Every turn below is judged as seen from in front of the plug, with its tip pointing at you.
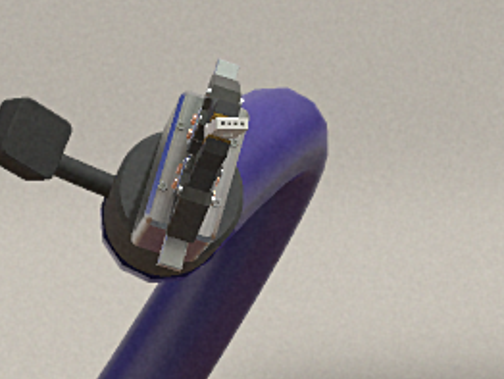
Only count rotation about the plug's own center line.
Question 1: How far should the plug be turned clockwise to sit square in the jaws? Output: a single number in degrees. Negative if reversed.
18
